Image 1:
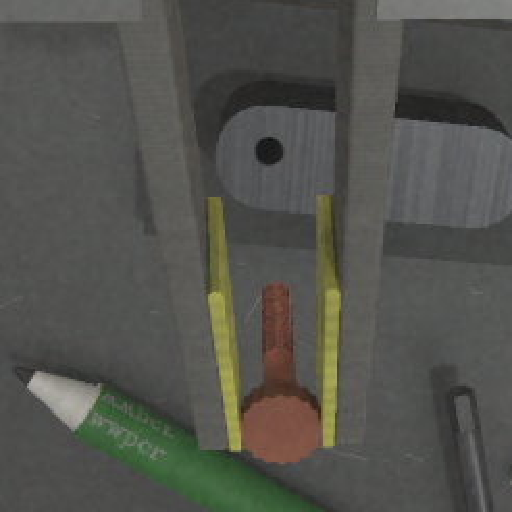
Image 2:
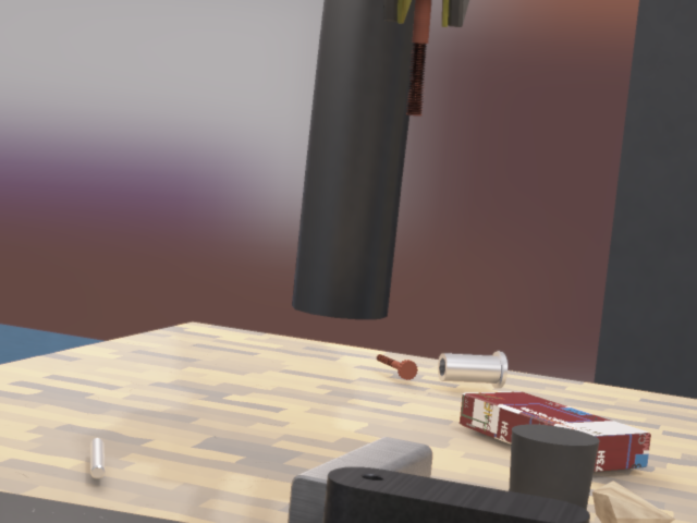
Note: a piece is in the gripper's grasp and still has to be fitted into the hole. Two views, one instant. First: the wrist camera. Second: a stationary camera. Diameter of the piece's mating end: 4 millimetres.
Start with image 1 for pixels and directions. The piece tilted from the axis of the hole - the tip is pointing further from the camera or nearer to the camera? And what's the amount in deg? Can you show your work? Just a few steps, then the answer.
Tip at [276, 294]
30 mm back along its center line: [280, 419]
If it were straight, that would be at [281, 395]
The difference has a component of 24.9 px further from the camera
At about 7.8 px/mm, that's 24.9 / 7.8 = 3.2 mm
Its rear end leans asin(3.2 / 30) = 6° that way, so its tip points nearer to the camera
Answer: nearer, 6°
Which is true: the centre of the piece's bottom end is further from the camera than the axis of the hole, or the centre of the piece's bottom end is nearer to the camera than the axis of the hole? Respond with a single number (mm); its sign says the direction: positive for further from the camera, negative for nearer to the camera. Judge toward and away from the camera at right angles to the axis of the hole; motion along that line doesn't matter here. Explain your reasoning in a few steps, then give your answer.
Image 1: tip at [276, 294], hole at [269, 151]
Image 2: tip at [414, 115], hole at [372, 477]
Let g be the gap along the axis, d the offset away from image 1's camera, and s the offset to the right in image 1
s ≈ 0.2 mm
In image 1 it looks 18.5 mm out along the axis: 0.27 g + 0.96 d = 18.5
In image 2 it looks 86.1 mm out along the axis: 0.97 g - 0.25 d - 0.03 s = 86.1
Solving: g = 87.4 mm, d = -5.3 mm
Answer: -5.3
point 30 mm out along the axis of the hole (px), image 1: [271, 198]
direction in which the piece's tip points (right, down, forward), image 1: [-0.11, -0.60, 0.79]
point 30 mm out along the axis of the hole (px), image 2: [385, 355]
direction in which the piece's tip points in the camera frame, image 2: [-0.07, 0.98, 0.19]
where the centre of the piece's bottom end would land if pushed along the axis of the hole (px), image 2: [377, 472]
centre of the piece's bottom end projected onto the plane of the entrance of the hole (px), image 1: [269, 124]
